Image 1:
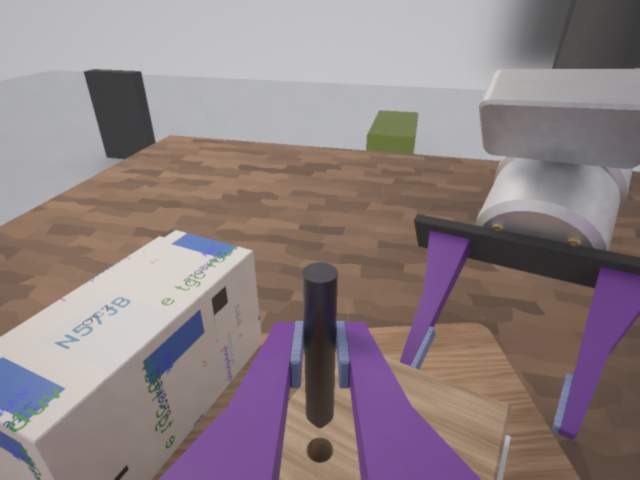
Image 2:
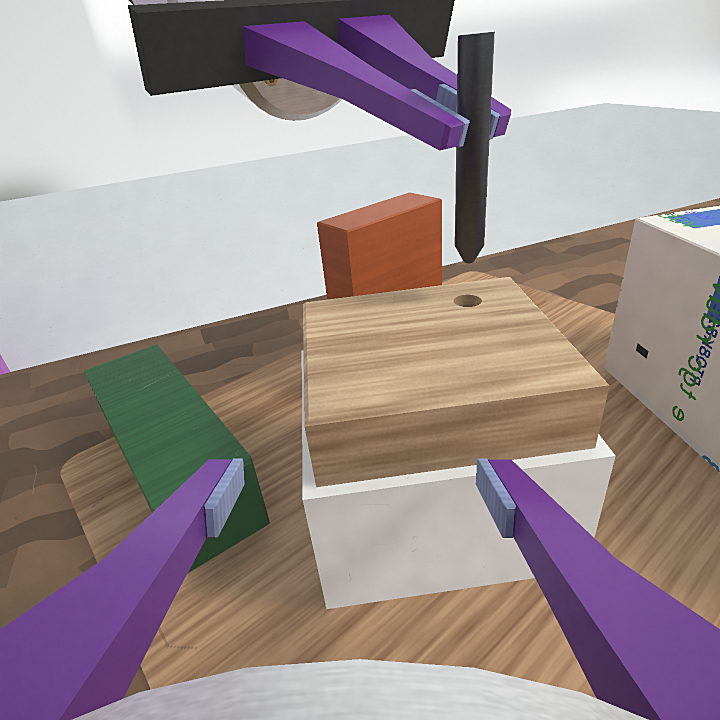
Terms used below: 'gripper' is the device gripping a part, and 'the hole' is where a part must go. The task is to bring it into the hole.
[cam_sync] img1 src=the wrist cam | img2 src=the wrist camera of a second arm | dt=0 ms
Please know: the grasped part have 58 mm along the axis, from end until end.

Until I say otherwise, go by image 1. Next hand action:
It's lined up and straight, so guide it straight in.
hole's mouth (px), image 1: (319, 449)
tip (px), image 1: (319, 424)
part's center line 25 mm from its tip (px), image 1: (319, 368)
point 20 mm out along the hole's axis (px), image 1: (319, 410)
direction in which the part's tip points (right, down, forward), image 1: [0.00, 0.86, 0.51]
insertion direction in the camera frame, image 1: [0.00, 0.86, 0.51]
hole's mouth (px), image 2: (467, 300)
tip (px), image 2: (468, 261)
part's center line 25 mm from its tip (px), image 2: (471, 176)
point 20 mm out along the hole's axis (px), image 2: (469, 240)
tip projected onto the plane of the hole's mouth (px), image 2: (467, 300)
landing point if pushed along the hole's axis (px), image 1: (319, 449)
